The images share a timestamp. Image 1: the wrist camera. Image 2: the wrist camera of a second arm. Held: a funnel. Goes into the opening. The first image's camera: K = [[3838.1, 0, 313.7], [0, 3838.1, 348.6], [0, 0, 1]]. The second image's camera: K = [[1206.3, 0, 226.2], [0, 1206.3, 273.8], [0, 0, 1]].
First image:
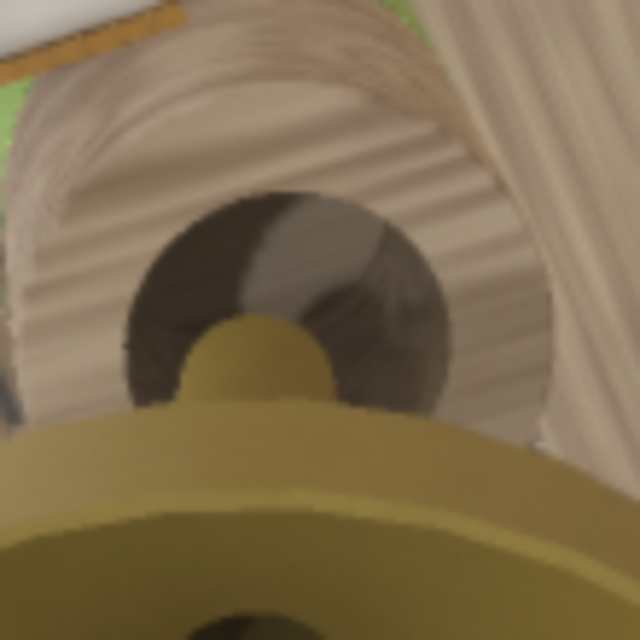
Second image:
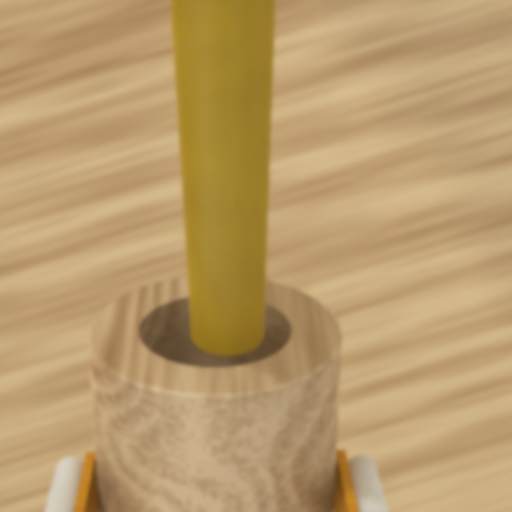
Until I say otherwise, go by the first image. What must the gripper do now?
Tilt the funnel's back end 5° right, pivoting on its tip. Then push it straight in.
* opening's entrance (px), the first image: [288, 349]
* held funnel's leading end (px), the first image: [256, 387]
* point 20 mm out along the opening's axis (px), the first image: [320, 455]
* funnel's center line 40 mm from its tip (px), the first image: [255, 638]
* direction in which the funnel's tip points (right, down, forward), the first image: [-0.01, -0.33, 0.94]
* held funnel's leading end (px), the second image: [227, 334]
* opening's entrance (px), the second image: [215, 329]
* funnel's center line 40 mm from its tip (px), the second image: [223, 56]
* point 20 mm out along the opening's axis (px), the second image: [214, 195]
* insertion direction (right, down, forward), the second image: [0.00, 0.90, 0.44]
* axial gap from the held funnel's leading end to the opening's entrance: 0.6 mm
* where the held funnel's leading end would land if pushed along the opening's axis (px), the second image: [227, 338]
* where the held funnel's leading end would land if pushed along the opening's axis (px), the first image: [256, 384]
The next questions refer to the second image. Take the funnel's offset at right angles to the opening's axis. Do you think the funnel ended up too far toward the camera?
Yes
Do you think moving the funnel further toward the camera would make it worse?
Yes
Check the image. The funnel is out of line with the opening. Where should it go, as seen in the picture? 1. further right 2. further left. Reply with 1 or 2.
2
